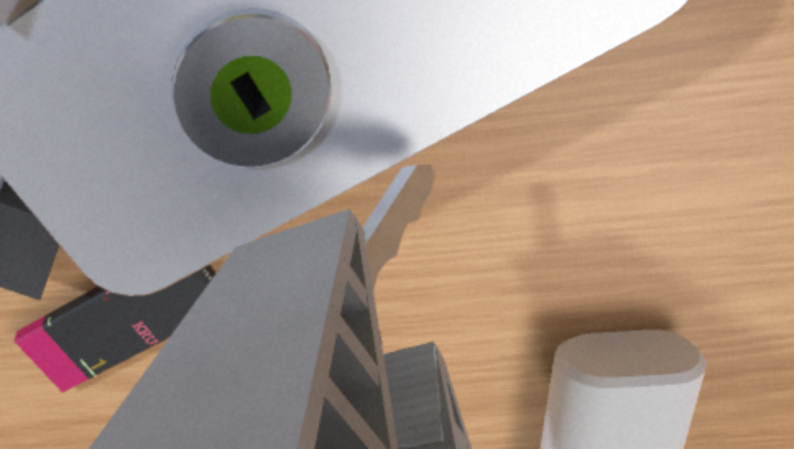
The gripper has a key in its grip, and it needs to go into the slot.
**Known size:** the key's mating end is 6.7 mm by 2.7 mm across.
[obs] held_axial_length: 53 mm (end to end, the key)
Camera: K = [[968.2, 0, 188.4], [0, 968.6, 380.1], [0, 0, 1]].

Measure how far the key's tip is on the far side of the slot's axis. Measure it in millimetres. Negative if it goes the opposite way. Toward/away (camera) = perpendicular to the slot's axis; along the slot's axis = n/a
17.8
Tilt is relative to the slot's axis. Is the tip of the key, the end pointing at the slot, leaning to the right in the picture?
Yes
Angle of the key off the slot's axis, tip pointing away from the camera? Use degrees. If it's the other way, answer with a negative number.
-11
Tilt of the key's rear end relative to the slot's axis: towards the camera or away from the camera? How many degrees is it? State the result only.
away, 11 deg
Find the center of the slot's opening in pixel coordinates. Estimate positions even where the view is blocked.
(250, 95)
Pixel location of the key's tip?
(425, 170)
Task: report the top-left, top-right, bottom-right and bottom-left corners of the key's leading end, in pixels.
(415, 166), (430, 164), (435, 174), (420, 176)
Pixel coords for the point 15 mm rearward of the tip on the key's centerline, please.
(385, 233)
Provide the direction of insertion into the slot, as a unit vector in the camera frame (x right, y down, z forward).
[0.04, -0.63, 0.78]
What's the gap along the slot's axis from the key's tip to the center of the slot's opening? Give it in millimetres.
2.2 mm
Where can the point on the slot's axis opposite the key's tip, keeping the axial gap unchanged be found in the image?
(250, 101)
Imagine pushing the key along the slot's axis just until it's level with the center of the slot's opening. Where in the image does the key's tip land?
(423, 164)
